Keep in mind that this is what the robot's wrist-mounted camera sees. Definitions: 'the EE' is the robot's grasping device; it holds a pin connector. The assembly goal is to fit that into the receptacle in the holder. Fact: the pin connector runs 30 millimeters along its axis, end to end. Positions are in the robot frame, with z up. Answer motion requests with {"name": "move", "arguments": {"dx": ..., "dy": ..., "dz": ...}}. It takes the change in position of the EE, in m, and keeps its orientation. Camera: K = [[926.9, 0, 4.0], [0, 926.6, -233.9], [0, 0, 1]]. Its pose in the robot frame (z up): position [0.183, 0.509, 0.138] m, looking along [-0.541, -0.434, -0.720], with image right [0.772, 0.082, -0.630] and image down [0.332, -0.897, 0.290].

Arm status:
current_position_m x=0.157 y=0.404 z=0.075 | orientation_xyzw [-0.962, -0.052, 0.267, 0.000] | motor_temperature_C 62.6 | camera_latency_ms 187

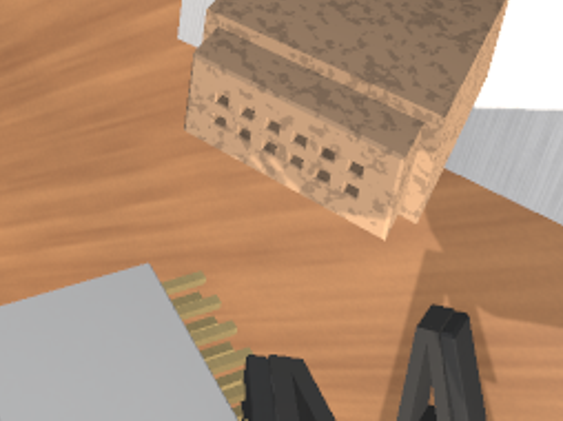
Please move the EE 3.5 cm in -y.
{"name": "move", "arguments": {"dx": 0.000, "dy": -0.035, "dz": 0.000}}
